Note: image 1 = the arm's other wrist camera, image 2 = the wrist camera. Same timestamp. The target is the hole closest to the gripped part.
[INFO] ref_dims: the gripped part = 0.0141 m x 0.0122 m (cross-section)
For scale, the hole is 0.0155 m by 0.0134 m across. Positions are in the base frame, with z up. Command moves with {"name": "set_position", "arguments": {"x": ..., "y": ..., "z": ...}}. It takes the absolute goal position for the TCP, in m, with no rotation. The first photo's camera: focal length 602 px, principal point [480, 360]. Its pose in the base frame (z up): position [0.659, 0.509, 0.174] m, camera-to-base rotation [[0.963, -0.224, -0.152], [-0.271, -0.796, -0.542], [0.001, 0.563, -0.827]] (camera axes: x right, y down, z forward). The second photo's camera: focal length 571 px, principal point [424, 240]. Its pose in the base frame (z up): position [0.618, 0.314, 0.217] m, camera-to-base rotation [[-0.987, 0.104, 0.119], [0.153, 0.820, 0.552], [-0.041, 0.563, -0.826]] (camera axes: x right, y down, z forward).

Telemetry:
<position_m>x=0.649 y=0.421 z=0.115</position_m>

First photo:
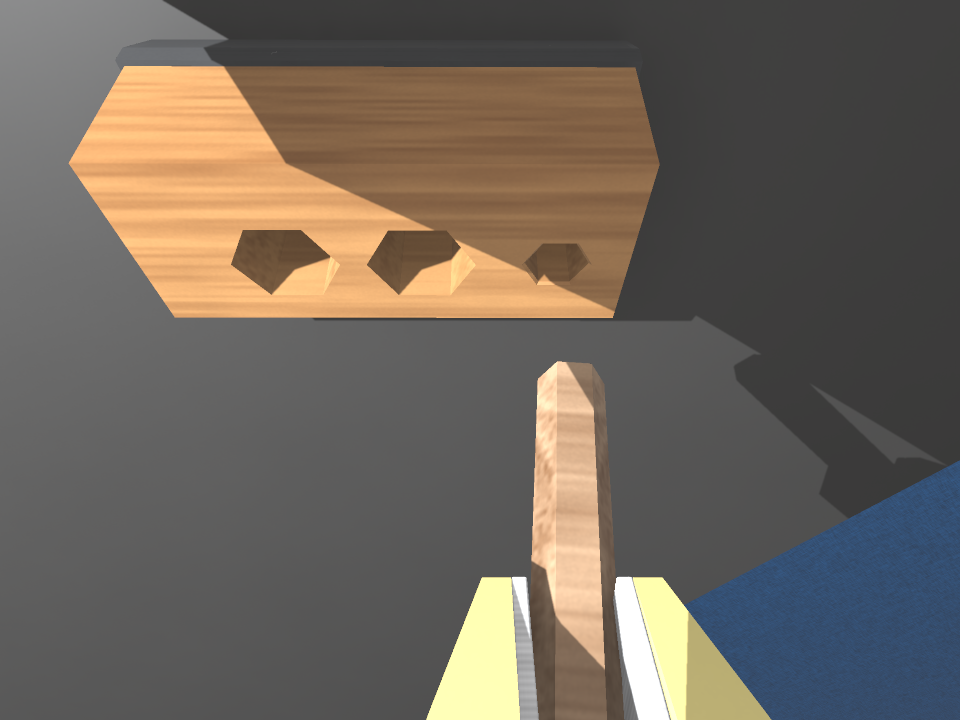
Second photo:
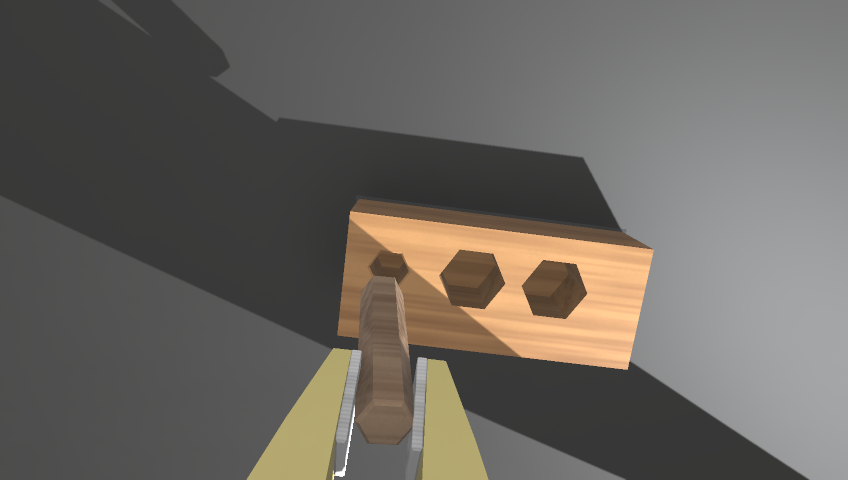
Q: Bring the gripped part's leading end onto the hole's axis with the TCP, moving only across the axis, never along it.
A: {"name": "set_position", "arguments": {"x": 0.648, "y": 0.422, "z": 0.115}}
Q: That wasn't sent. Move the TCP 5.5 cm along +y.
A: {"name": "set_position", "arguments": {"x": 0.649, "y": 0.476, "z": 0.115}}
